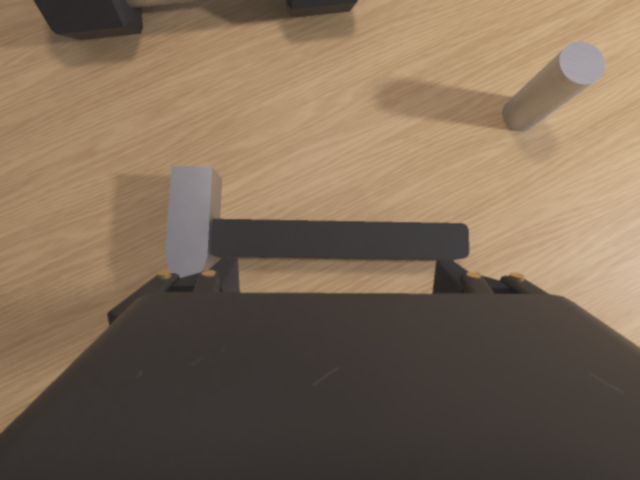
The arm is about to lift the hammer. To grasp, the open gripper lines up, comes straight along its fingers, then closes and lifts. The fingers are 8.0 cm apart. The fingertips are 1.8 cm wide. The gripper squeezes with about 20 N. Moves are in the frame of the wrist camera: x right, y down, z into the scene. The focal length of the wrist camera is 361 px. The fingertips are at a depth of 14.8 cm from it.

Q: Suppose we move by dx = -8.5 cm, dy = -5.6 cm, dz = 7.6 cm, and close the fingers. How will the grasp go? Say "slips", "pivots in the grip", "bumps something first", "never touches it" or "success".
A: success
